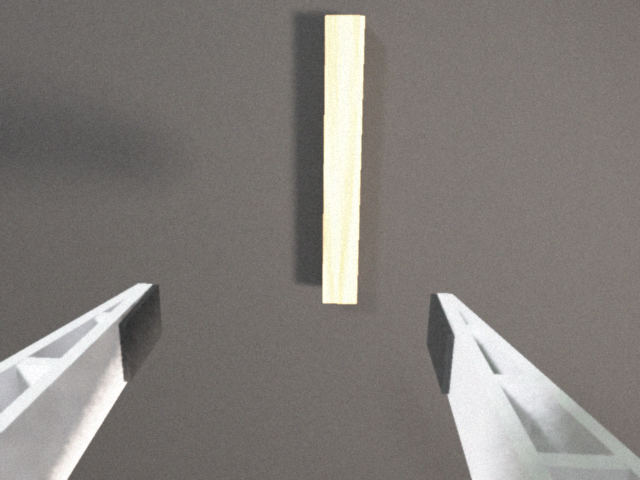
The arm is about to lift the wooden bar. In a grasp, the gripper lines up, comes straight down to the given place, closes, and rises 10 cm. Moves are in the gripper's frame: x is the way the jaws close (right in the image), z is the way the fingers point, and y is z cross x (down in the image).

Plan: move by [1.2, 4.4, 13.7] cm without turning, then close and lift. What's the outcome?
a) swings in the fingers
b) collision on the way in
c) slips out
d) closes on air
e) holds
e
